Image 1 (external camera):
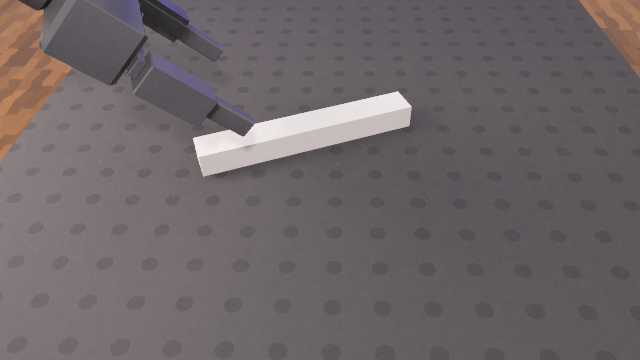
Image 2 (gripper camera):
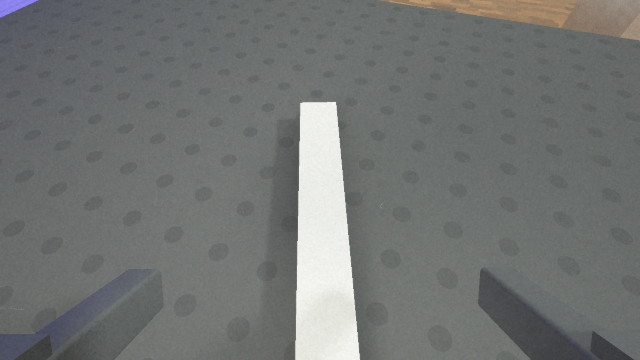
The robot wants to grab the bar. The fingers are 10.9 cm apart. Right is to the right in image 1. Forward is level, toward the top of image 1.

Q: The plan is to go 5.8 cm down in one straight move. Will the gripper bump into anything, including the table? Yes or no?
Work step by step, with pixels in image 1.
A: Path of the gripper's tip: (231, 86) to (240, 141)
Height above the table: 7.4 cm to 1.6 cm
Nothing is in the way.
Answer: No
